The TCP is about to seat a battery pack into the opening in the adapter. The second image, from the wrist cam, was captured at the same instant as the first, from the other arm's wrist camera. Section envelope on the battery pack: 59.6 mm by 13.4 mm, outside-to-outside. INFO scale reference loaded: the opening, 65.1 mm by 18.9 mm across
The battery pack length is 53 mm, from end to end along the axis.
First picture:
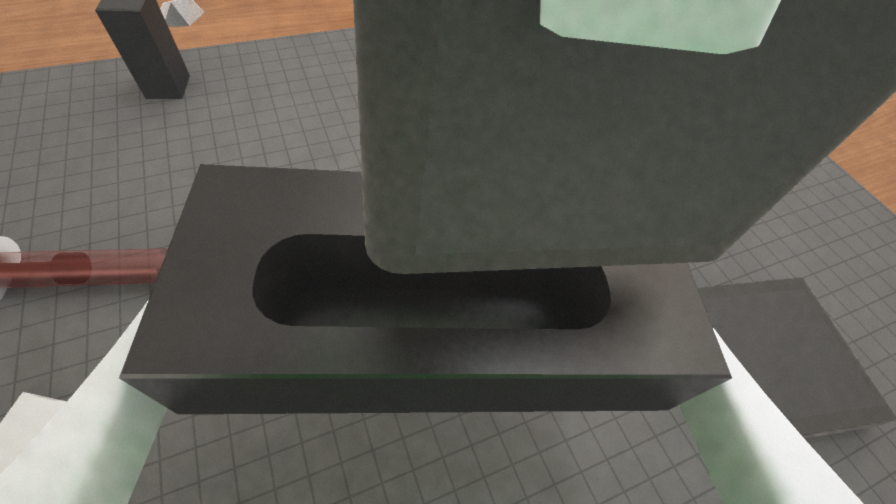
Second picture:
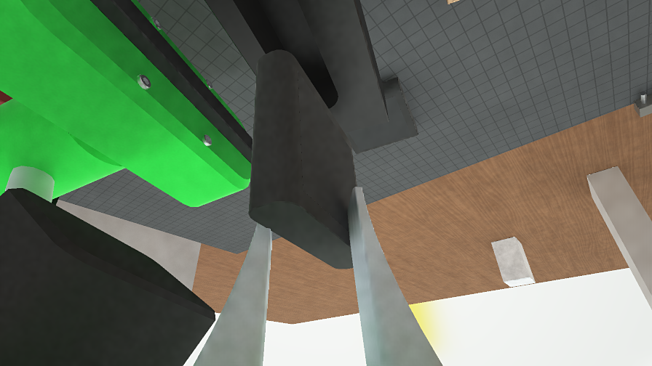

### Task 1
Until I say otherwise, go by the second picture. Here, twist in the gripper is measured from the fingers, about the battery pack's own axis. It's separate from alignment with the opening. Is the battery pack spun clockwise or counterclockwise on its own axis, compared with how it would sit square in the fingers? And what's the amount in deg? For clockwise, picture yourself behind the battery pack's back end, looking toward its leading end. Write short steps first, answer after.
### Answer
Across its leading end, its midline runs from (295, 117) to (327, 105)
Square in the fingers, that would run from (293, 111) to (328, 112)
So it's rolled about 32° counterclockwise
So: counterclockwise, 32°
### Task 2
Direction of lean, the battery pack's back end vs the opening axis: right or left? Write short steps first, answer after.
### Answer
Leading end at (311, 112)
50 mm back along its center line: (319, 233)
If it were straight, that would be at (311, 233)
The difference has a component of 7.9 px right
At about 3.3 px/mm, that's 7.9 / 3.3 = 2.4 mm
Its back end leans asin(2.4 / 50) = 3° that way, so its leading end points left
So: right
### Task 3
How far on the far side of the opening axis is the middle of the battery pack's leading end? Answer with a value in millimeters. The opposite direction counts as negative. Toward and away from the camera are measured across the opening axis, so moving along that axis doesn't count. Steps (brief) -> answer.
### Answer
The second picture: leading end at (311, 112), opening at (291, 51)
The first picture: leading end at (553, 234), opening at (438, 280)
Let g be the gap along the axis, d the offset away from the second picture's camera, and s the offset to the right in the second picture
s ≈ 7.5 mm
In the second picture it looks 20.9 mm out along the axis: 0.59 g + 0.8 d - 0.04 s = 20.9
In the first picture it looks 16.9 mm across the axis (right is positive): 0.97 d + 0.25 s = 16.9
Solving: g = 14.9 mm, d = 15.5 mm
So: 15.5
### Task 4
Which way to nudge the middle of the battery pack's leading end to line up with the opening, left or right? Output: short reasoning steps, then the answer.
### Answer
Leading end at (311, 112), opening at (291, 51)
Gap along the axis ≈ 14.7 mm
Pushed straight in, it lands at (311, 85)
Its miss has a component of 19.6 px right
Scale that way ≈ 2.6 px/mm
Offset = 19.6 / 2.6 = 7.5 mm
So: left
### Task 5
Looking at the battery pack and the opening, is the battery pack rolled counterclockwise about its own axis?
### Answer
yes
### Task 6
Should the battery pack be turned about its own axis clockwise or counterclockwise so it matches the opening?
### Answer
clockwise
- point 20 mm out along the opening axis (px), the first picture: (450, 211)
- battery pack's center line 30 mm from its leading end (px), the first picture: (640, 60)
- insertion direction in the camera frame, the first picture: [-0.10, 0.55, 0.83]
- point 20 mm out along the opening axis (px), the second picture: (290, 90)
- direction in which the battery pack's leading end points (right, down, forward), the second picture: [-0.08, -0.85, 0.52]
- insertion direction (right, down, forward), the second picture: [-0.03, -0.85, 0.52]
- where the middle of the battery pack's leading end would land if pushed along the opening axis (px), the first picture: (529, 279)
